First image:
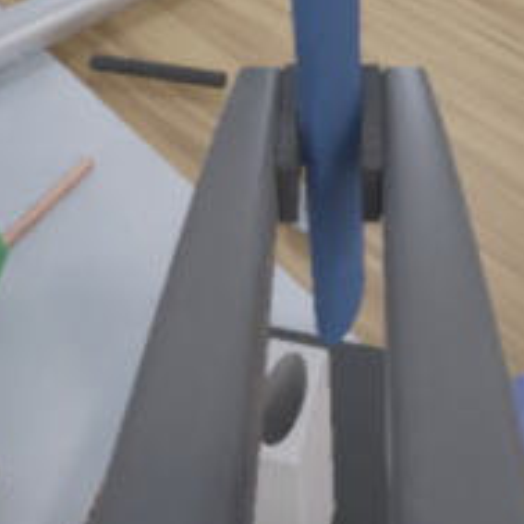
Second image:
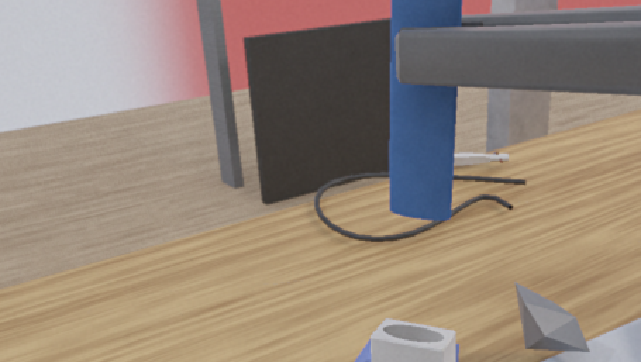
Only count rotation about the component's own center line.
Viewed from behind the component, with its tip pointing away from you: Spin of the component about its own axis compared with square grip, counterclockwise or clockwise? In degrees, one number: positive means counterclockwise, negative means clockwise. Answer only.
-11
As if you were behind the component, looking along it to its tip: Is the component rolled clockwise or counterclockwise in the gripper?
Clockwise
